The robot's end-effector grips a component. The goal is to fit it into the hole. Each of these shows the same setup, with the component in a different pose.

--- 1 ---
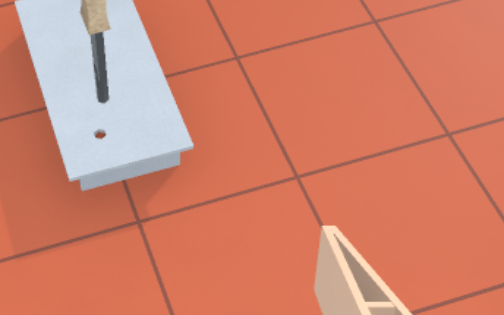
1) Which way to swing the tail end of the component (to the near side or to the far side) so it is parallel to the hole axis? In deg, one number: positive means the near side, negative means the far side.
0

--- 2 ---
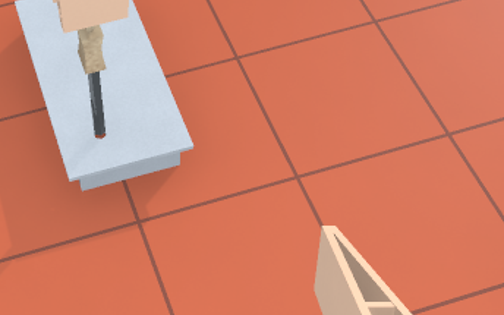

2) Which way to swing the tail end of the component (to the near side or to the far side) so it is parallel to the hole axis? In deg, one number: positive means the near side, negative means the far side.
0

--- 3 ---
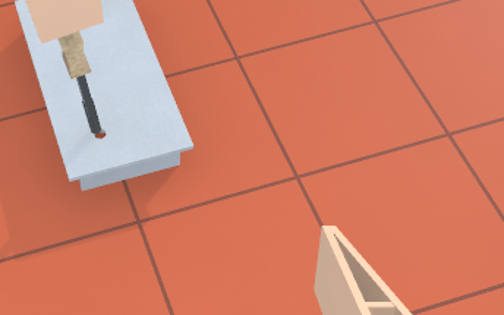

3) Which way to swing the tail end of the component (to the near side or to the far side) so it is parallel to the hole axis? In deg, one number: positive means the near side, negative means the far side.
-2

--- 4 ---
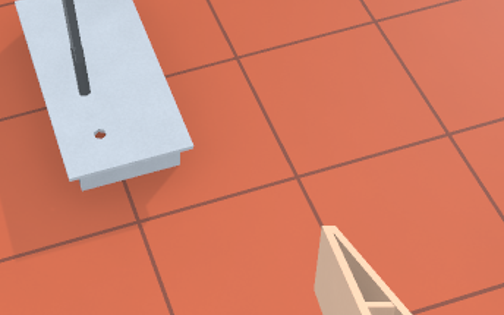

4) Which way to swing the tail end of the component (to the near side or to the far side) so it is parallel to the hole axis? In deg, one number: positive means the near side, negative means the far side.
19

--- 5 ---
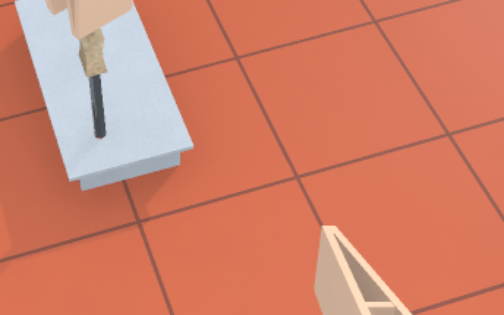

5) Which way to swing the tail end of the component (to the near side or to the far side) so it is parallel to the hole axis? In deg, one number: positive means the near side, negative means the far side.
0

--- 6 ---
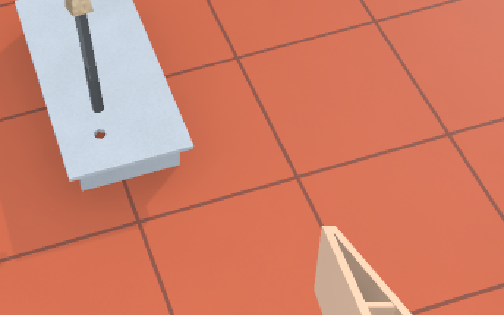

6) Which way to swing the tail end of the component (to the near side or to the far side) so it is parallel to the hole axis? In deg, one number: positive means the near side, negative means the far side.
22

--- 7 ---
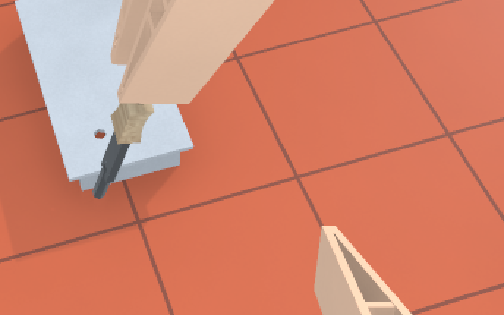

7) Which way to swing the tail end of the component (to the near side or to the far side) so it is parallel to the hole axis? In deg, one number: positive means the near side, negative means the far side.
-3

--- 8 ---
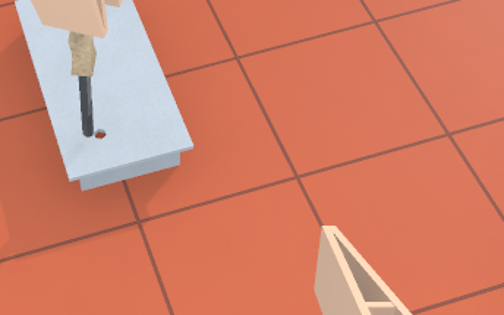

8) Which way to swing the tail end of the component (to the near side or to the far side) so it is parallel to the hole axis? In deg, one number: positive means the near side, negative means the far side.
-1
